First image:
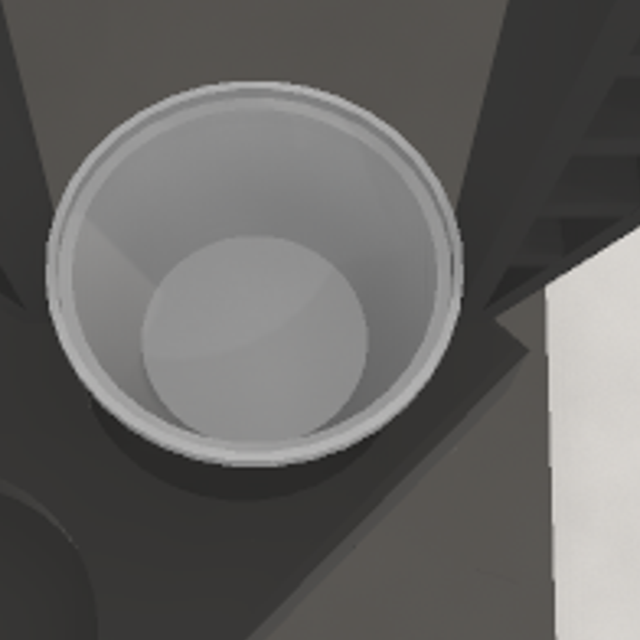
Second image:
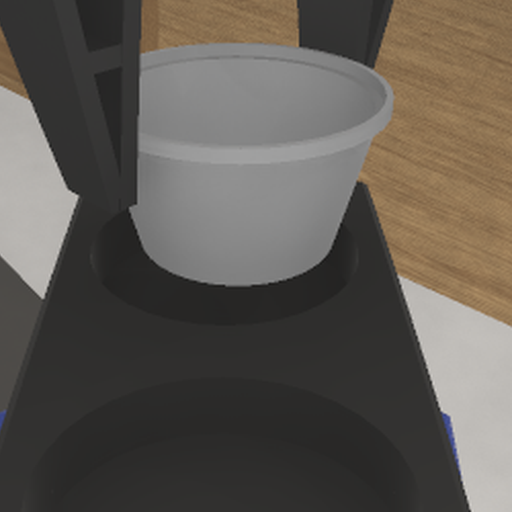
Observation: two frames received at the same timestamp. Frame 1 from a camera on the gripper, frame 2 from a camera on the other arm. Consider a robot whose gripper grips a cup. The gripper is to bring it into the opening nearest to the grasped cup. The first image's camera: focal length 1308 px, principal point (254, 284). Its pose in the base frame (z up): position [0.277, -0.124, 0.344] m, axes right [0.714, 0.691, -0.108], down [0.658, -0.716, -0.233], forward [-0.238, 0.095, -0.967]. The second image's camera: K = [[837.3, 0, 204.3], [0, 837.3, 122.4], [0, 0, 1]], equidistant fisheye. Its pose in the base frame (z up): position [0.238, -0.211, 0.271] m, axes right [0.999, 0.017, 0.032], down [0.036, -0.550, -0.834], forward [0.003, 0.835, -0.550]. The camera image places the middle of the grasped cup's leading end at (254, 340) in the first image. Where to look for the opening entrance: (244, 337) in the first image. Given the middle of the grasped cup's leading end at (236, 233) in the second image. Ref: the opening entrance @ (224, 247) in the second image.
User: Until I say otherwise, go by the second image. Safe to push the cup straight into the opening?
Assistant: Yes. It's lined up and straight, so guide it straight in.

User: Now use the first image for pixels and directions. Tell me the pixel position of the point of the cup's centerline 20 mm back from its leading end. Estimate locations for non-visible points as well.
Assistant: (254, 274)

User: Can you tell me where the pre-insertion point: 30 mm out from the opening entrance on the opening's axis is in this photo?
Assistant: (241, 233)

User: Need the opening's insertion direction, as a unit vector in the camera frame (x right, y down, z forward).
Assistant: [0.00, 0.40, 0.92]

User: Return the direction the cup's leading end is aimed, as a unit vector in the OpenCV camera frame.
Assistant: [0.00, 0.40, 0.92]

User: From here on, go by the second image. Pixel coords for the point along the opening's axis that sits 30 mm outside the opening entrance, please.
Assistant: (225, 62)

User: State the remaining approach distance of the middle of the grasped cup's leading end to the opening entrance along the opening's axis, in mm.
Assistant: 2 mm

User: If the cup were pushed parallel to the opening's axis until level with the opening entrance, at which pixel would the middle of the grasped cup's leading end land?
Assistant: (236, 247)

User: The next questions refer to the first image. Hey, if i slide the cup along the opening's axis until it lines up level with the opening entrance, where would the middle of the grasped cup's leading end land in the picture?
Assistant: (254, 347)
